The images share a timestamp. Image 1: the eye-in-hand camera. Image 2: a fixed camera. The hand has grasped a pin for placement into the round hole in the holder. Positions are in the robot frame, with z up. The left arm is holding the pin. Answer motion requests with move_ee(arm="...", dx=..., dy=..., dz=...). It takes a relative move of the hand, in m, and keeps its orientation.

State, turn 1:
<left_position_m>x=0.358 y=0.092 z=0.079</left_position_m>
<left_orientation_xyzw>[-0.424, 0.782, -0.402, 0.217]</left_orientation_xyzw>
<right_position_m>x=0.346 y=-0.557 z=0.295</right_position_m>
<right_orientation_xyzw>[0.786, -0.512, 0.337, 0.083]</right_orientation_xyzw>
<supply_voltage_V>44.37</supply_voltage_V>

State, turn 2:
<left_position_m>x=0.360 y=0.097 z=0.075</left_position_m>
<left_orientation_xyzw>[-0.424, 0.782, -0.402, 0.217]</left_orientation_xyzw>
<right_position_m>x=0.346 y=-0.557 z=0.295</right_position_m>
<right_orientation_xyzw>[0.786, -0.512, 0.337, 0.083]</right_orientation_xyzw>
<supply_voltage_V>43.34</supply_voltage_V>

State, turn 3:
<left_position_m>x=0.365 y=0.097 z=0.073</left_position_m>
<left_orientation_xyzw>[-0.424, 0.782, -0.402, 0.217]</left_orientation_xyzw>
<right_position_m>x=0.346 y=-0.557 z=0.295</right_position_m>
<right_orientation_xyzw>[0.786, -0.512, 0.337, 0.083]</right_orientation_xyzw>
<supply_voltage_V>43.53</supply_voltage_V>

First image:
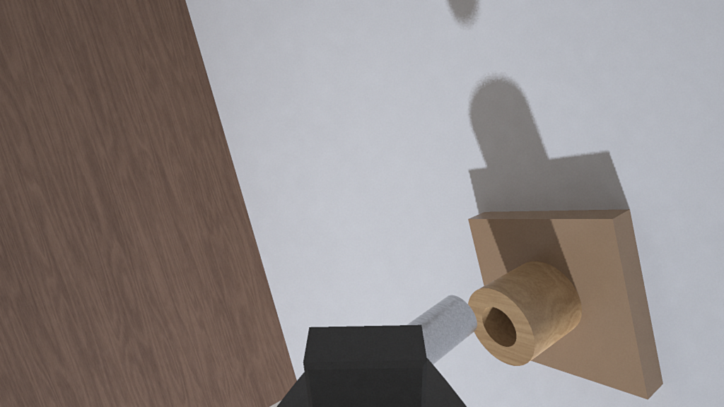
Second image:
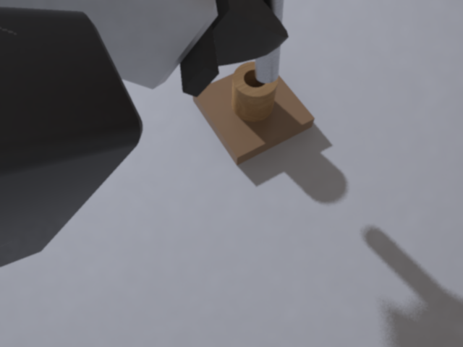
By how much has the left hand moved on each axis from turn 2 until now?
x=0.005 y=0.000 z=-0.002

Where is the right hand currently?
x=0.346 y=-0.557 z=0.295

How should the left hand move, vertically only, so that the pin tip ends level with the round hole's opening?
move_ee(arm="left", dx=0.000, dy=0.000, dz=-0.014)

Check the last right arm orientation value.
[0.786, -0.512, 0.337, 0.083]
